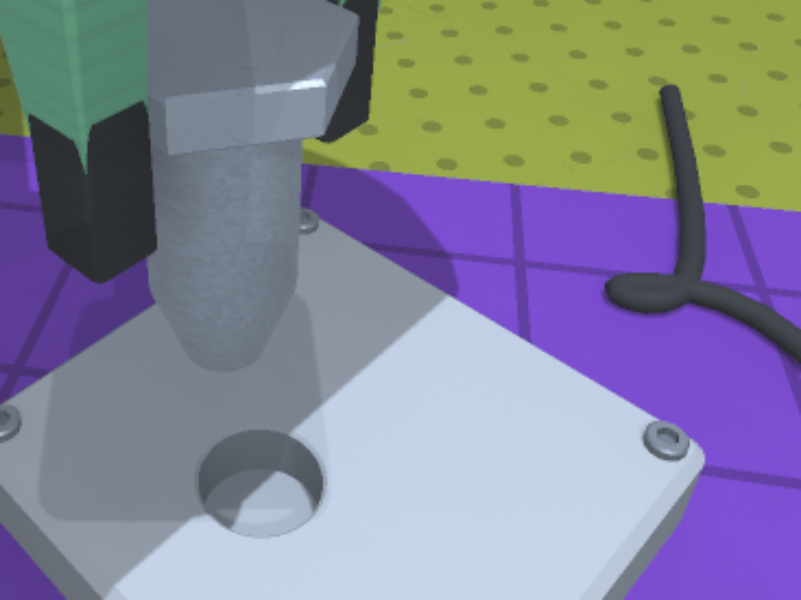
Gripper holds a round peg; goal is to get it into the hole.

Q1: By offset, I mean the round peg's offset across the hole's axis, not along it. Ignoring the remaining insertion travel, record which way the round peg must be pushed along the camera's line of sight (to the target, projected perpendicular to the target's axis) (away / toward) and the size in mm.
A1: Away, 2.1 mm
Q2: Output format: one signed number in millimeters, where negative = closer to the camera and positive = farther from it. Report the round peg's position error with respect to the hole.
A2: -2.1
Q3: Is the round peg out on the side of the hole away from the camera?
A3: No
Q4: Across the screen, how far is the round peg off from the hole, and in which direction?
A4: 4.5 mm to the left
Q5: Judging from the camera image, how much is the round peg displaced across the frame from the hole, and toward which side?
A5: 4.5 mm toward the left
